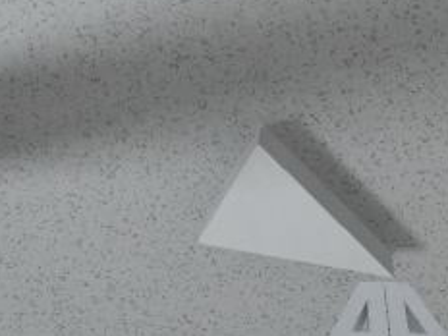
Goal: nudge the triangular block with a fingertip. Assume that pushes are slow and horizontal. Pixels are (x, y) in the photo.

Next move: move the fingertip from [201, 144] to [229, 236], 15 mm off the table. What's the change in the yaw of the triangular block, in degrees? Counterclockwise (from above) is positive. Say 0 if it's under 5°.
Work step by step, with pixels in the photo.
In the photo, it goes mostly down.
The center of mass is at [285, 210]. Projected to the push's height, it's at [285, 216].
The push's line passes left of the center of mass.
Pushing down, left of the center of mass, turns it counterclockwise.
Answer: 26
